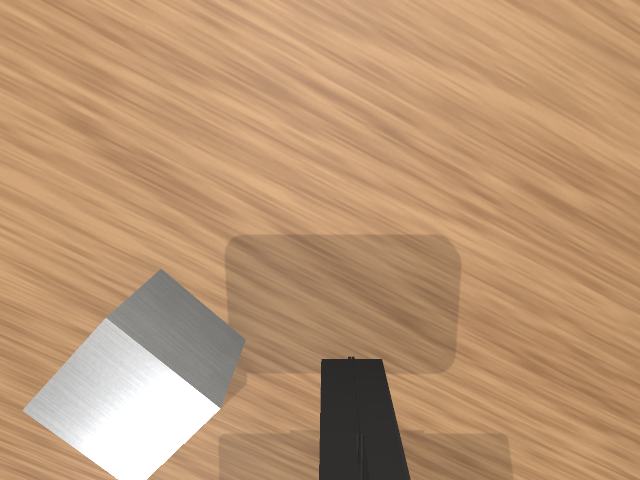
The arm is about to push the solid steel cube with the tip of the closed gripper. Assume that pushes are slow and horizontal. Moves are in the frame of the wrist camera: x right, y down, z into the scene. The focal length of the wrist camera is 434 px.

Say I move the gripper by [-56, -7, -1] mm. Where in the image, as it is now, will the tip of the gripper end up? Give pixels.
[156, 353]

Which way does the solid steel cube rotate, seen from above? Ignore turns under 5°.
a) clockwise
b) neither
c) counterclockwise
c
